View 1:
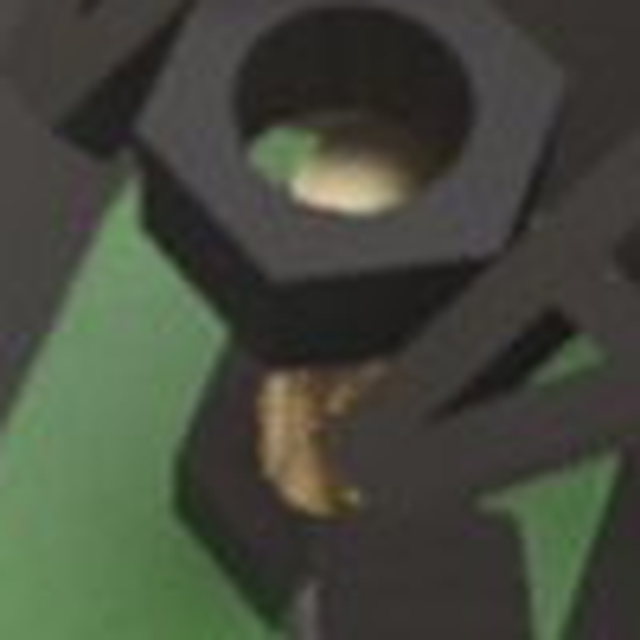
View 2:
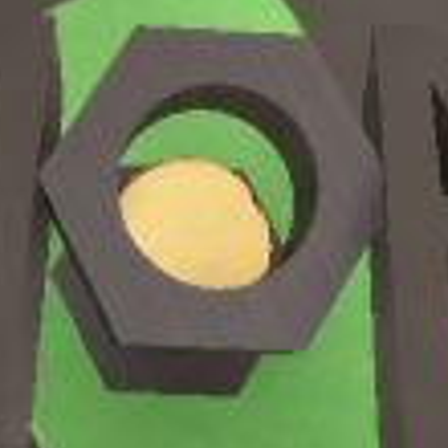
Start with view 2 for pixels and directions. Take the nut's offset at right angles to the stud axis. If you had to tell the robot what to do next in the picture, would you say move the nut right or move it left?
I'd say move it left.
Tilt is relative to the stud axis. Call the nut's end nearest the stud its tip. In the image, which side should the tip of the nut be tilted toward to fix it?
Right
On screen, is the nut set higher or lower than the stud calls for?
higher
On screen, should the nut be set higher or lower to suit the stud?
lower
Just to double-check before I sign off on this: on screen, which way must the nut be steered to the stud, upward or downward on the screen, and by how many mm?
Downward, 2 mm
